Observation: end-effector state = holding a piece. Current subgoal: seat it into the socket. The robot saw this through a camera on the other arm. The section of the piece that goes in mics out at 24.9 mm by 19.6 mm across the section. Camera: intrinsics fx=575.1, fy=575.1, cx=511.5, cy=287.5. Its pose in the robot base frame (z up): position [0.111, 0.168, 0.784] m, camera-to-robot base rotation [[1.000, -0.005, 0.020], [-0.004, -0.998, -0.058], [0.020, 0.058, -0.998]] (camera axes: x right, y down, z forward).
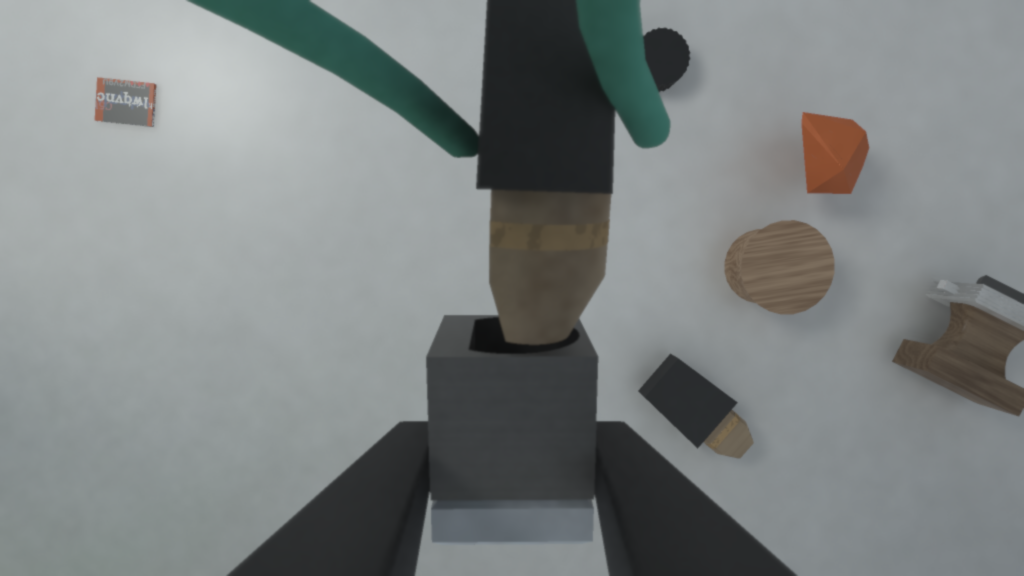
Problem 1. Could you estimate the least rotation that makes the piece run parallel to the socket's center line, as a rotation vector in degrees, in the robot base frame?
[-2, 0, 2]

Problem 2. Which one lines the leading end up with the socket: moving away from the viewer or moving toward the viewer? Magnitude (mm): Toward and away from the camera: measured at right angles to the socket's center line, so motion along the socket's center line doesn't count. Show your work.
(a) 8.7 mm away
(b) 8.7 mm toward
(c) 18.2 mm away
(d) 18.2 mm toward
Leading end at (528, 331), socket at (511, 333)
Gap along the axis ≈ 2.9 mm
Pushed straight in, it lands at (527, 346)
Its miss has a component of 13.7 px toward the viewer
Scale that way ≈ 1.57 px/mm
Offset = 13.7 / 1.57 = 8.7 mm
Answer: a

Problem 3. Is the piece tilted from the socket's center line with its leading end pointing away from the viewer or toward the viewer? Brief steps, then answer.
If it were straight, the piece would be seen about 74° from end-on
It's seen about 73° from end-on
Its tail end leans 74 - 73 = 1° toward the viewer, so its leading end points away from the viewer
Answer: Away

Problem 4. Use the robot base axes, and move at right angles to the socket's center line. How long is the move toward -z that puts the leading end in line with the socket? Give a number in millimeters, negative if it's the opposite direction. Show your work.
Move to the right ≈ -3.0 mm, along [1.00, 0.00, 0.03]
Move away from the viewer ≈ 8.7 mm, along [0.03, 0.14, -0.99]
z: -3.0 × 0.03 + 8.7 × -0.99 = -8.7 mm
Answer: 8.7

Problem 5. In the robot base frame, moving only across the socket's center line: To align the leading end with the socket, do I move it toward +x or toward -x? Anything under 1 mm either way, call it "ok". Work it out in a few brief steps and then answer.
Move to the right ≈ -3.0 mm, along [1.00, 0.00, 0.03]
Move away from the viewer ≈ 8.7 mm, along [0.03, 0.14, -0.99]
x: -3.0 × 1.0 + 8.7 × 0.03 = -2.7 mm
Answer: -x

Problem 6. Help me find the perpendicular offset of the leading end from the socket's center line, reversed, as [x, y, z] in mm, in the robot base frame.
[-2.7, 1.2, -8.7]

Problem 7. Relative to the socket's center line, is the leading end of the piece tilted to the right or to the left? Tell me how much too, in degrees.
Left, 2 deg

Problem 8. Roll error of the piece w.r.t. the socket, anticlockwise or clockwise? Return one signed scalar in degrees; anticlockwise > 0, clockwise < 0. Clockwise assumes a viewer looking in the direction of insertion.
2
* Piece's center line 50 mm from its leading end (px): (542, 19)
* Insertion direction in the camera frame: [0.00, 0.98, 0.20]
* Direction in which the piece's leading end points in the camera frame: [-0.04, 0.97, 0.23]
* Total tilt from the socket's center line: 3 deg
